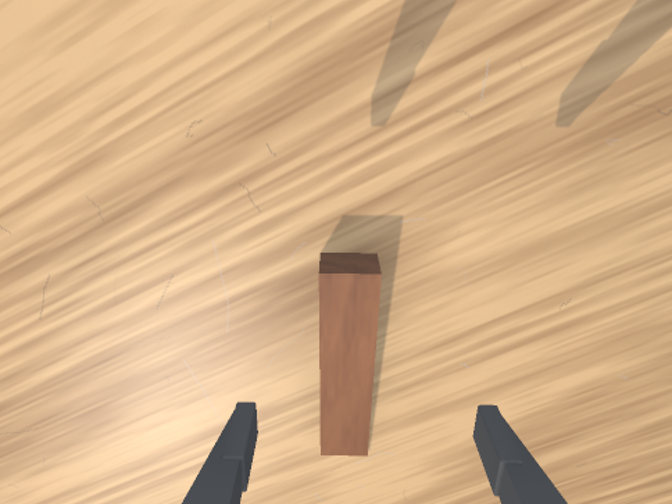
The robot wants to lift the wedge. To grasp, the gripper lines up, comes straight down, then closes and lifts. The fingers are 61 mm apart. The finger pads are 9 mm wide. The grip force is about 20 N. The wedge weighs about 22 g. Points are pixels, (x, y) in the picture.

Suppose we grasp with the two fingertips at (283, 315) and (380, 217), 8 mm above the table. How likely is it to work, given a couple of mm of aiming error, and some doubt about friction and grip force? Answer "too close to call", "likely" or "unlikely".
unlikely
